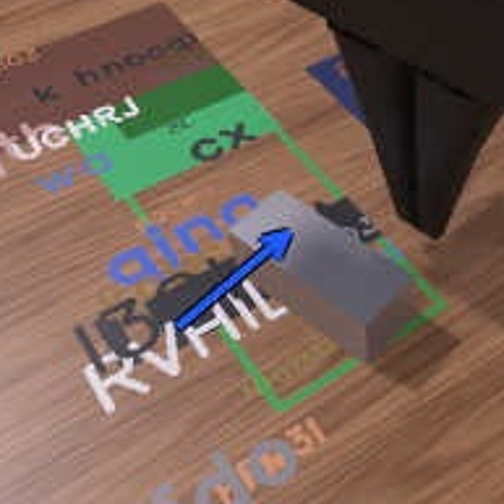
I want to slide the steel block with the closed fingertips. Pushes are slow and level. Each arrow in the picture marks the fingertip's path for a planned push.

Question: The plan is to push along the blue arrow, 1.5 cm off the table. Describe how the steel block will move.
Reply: It slides, and turns clockwise by about 30° (seen from above).
